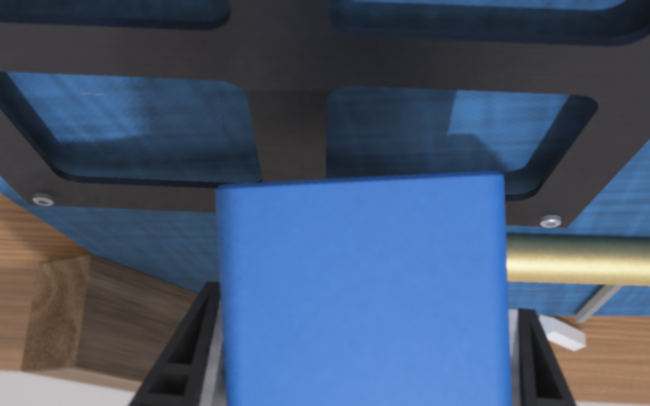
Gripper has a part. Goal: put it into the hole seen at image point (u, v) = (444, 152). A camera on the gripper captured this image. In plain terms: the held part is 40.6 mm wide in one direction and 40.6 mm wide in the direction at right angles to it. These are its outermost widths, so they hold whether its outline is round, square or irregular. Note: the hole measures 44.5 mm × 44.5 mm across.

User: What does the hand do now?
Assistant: Swing the part's back end 3° left and 20° to the near side, pivoting on its leading end. Move the part 15.3 mm right and 15.7 mm to the far side. Then push it straight in.
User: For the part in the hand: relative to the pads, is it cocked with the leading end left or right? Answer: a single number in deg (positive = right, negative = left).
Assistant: -7
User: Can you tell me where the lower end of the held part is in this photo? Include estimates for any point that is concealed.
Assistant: (356, 186)
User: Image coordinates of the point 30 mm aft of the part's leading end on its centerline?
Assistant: (364, 368)
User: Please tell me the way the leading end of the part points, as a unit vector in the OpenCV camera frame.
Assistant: [-0.05, -1.00, -0.05]
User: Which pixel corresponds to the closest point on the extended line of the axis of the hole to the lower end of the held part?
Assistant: (444, 221)
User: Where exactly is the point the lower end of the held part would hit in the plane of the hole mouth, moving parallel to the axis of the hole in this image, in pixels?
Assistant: (358, 111)
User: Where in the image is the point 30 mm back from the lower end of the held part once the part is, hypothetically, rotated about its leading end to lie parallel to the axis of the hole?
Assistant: (349, 368)
